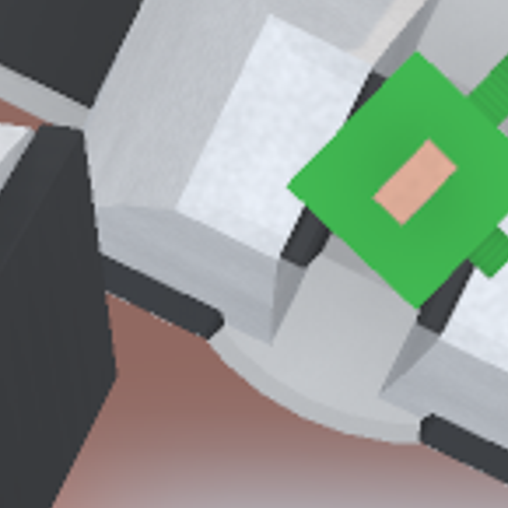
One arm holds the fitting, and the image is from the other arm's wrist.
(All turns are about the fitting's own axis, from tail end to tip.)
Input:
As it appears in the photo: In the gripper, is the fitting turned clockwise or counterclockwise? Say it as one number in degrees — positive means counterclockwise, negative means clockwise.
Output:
-18

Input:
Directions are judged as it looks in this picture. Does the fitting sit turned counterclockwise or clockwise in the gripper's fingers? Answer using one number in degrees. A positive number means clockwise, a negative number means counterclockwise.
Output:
18

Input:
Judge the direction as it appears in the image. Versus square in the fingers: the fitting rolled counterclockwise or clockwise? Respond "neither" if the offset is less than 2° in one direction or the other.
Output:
clockwise

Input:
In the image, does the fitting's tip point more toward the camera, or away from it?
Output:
toward

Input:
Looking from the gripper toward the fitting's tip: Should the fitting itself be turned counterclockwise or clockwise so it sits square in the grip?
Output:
clockwise
